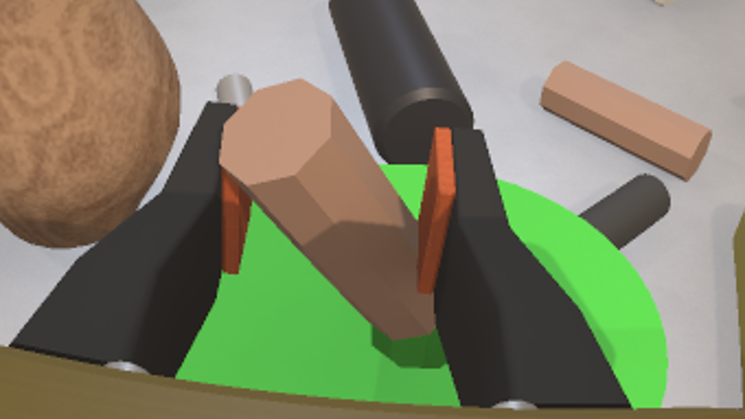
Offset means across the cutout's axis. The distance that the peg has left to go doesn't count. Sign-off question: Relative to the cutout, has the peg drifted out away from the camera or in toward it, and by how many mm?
Out away from the camera, 0.9 mm
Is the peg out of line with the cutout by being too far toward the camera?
No
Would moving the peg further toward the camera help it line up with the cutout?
Yes
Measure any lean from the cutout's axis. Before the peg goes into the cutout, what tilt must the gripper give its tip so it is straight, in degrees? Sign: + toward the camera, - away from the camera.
+20°
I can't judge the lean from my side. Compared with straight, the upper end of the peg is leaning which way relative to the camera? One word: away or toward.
toward
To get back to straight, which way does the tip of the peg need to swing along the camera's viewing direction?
Toward the camera
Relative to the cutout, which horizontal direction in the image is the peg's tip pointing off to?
Right
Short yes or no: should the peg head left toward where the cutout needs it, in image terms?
No
